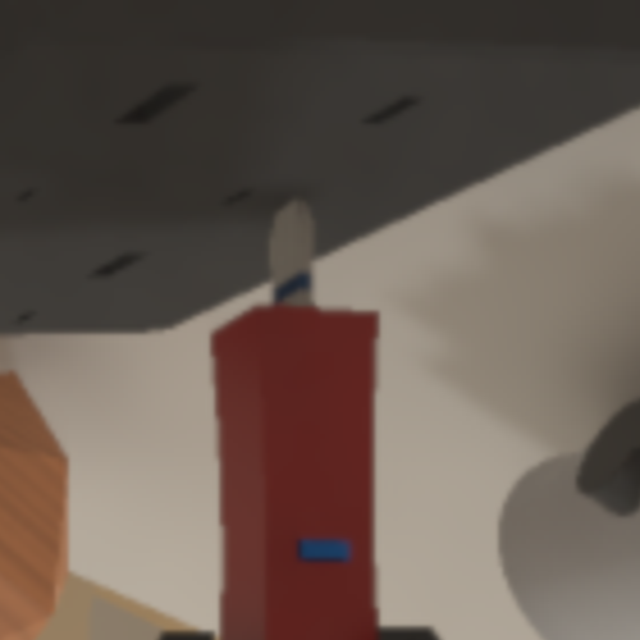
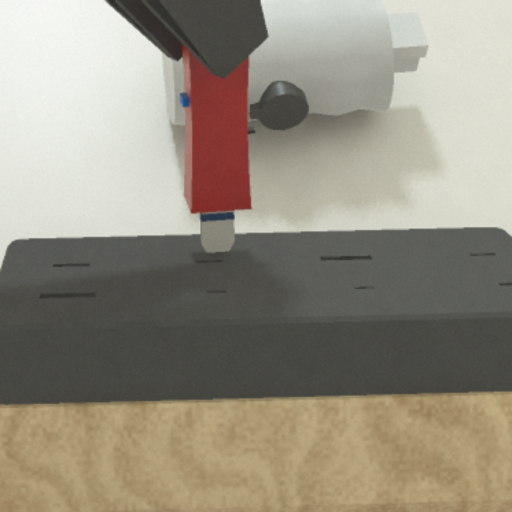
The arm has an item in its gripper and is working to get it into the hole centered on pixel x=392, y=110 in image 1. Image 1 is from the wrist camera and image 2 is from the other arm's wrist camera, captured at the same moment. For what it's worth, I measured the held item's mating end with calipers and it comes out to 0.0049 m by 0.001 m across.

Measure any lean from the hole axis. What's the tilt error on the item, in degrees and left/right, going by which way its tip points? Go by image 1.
4° right

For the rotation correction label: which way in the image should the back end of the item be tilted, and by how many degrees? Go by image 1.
Right, 4°

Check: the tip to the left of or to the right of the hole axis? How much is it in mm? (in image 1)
Left, 6.6 mm

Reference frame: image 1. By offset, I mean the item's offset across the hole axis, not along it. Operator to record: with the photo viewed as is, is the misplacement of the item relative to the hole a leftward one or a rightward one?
Leftward

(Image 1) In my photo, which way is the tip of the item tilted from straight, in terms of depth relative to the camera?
Away from the camera

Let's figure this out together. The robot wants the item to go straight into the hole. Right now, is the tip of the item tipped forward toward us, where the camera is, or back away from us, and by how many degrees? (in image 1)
Back away from us, 4 degrees.

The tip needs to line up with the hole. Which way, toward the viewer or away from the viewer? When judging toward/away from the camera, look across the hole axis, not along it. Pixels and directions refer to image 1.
Toward

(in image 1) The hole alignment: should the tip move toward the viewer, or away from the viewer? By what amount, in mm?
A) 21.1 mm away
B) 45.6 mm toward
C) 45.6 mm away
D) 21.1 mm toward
D

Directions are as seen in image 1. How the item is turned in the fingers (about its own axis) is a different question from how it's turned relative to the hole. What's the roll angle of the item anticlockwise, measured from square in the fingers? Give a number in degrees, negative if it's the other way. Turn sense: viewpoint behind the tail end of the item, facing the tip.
-20

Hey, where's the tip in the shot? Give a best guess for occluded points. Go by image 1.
(290, 207)

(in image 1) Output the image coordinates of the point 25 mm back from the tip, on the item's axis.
(297, 590)

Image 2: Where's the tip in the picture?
(217, 251)

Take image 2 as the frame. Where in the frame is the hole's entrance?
(71, 265)

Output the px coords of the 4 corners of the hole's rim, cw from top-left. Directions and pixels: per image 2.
(53, 264), (89, 263), (89, 265), (52, 266)

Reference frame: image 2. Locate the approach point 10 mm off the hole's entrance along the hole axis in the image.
(68, 197)

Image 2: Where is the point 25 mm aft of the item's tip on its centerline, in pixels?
(215, 84)

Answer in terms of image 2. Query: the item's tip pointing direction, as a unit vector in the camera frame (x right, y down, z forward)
[0.04, 0.89, 0.46]

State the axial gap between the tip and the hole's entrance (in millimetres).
0.2 mm

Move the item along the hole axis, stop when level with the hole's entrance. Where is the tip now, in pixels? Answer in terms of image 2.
(217, 252)

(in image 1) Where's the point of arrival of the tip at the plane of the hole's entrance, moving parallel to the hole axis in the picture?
(290, 203)
